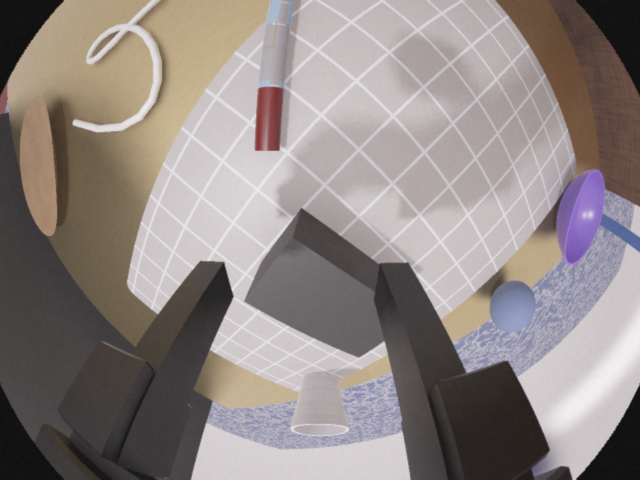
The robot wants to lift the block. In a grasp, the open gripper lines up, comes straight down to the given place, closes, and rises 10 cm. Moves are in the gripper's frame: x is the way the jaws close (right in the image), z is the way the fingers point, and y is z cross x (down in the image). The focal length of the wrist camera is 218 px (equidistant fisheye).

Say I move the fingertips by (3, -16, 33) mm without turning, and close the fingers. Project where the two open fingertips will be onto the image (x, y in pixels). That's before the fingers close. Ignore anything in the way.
(250, 221) and (372, 220)

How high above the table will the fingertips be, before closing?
36 mm

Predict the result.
A finger catches its edge, and pushes it aside.

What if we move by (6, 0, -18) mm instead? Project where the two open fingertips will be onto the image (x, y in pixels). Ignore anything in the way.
(227, 307) and (400, 309)

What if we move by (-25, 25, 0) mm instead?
(201, 312) and (321, 320)
